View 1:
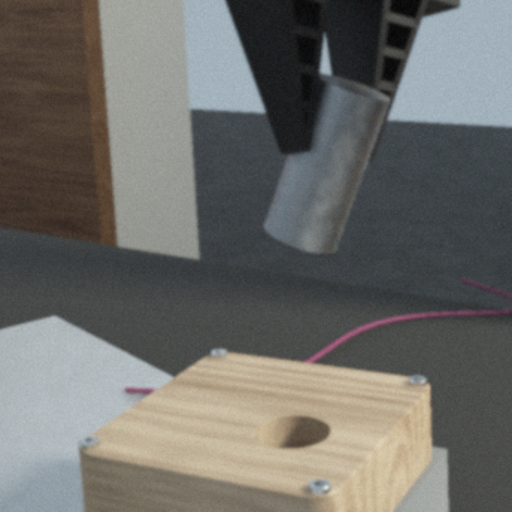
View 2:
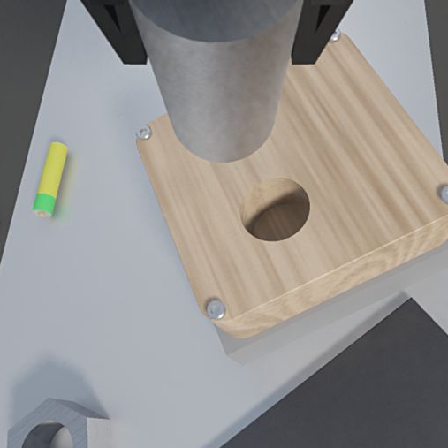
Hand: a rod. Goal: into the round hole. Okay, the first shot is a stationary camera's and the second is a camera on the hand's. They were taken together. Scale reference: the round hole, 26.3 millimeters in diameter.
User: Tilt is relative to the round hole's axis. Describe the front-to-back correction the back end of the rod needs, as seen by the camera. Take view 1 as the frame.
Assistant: Leaning away from the camera

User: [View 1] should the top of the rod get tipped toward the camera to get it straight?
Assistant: no

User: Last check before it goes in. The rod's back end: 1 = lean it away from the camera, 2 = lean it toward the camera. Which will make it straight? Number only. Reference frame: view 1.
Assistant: 1

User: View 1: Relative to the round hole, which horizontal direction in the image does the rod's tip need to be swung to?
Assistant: Right

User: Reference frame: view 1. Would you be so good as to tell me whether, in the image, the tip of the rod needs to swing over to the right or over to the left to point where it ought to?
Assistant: It needs to swing 21° over to the right.

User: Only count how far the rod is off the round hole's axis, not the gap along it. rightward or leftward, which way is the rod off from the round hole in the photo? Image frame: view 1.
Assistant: rightward

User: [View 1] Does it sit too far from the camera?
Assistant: No.

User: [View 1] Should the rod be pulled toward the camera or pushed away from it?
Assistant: pushed

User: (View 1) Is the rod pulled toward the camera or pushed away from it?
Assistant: pulled
